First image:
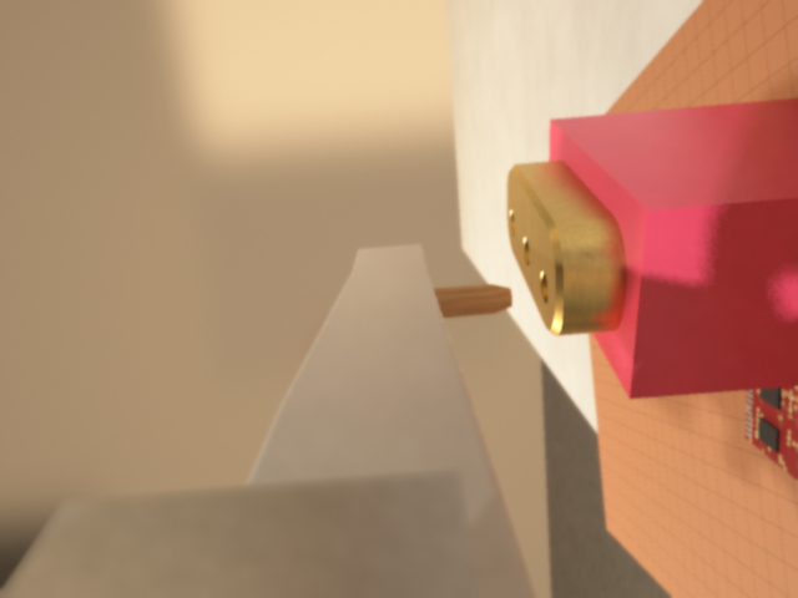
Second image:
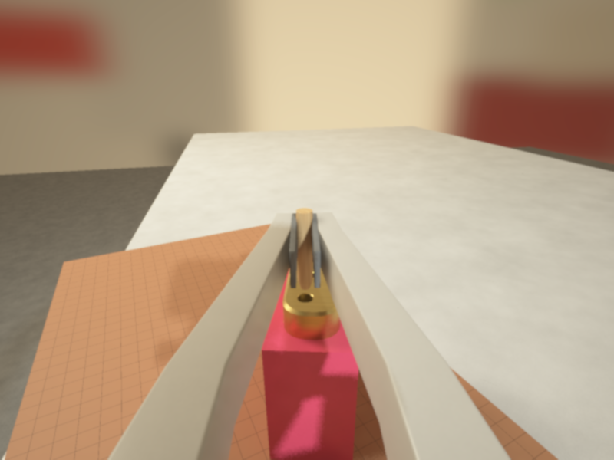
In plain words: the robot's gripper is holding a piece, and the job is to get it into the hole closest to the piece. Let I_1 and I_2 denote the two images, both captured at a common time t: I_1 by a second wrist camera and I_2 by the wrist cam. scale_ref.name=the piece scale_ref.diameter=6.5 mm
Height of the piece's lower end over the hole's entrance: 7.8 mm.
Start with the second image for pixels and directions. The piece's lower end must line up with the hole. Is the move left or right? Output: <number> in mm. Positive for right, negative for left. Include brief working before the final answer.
Tip at (305, 287), hole at (305, 297)
Gap along the axis ≈ 7.8 mm
Pushed straight in, it lands at (305, 302)
Its miss has a component of 0.1 px right
Scale that way ≈ 2.27 px/mm
Offset = 0.1 / 2.27 = 0.0 mm
Answer: 0.0
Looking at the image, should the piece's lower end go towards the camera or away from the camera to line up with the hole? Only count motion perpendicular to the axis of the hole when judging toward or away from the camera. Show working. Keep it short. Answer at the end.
The second image: tip at (305, 287), hole at (305, 297)
The first image: tip at (510, 297), hole at (544, 288)
Let g be the gap along the axis, d the offset away from the second image's camera, and s the offset to the right in the second image
s ≈ 0.1 mm
In the second image it looks 4.4 mm out along the axis: 0.83 g + 0.56 d = 4.4
In the first image it looks 7.0 mm out along the axis: 0.98 g + 0.18 d - 0.08 s = 7.0
Solving: g = 7.8 mm, d = -3.8 mm
Answer: away
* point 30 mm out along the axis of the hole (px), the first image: (406, 299)
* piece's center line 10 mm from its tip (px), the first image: (463, 301)
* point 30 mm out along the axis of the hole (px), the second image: (304, 236)
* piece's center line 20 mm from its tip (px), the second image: (304, 244)
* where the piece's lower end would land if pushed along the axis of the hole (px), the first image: (547, 294)
